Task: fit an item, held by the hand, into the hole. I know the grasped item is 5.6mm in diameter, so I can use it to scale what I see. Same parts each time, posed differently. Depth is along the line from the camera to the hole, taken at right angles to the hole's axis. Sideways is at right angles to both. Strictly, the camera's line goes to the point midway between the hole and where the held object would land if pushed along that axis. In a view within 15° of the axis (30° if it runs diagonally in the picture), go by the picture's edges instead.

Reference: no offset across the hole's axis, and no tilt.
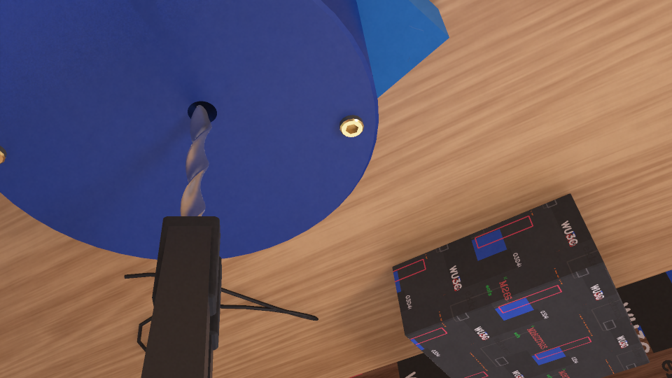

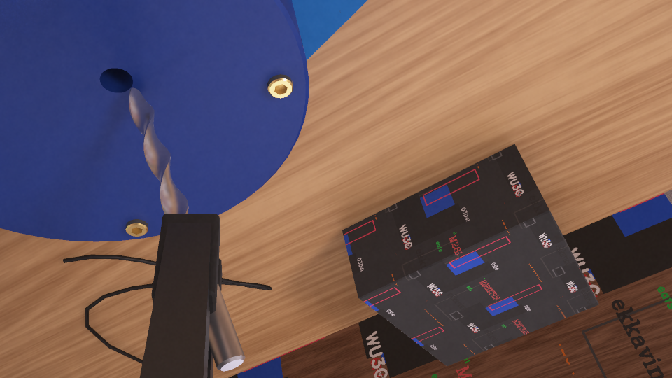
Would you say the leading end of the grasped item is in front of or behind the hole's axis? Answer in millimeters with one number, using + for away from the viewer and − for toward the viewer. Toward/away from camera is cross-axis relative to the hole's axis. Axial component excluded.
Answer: 2.2
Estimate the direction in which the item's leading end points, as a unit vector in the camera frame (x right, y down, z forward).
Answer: [-0.41, -0.78, 0.48]
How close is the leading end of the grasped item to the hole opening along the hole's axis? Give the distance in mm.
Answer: 2.0 mm

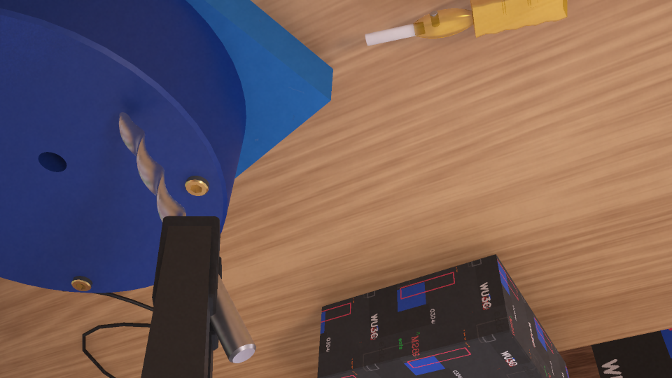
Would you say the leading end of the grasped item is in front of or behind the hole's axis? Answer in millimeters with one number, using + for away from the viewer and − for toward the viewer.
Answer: -29.5
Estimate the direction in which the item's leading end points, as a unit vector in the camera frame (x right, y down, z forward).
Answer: [-0.49, -0.67, 0.56]
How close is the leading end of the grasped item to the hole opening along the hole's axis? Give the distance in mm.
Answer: 2.8 mm

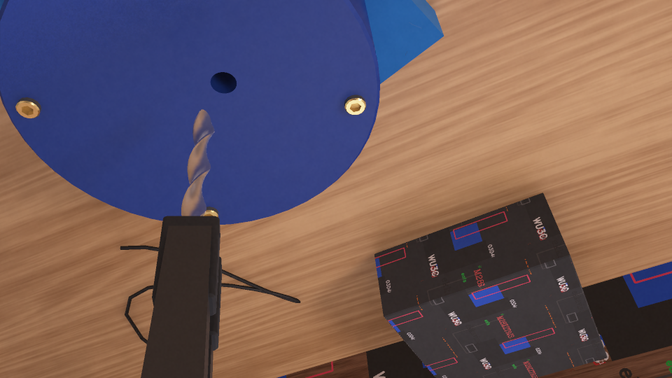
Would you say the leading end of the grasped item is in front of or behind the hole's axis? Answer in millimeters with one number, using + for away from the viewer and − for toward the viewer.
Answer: -3.3
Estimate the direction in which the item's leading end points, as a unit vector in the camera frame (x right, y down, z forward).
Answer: [-0.07, -0.70, 0.71]
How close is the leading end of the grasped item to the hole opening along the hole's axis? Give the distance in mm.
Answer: 20.9 mm
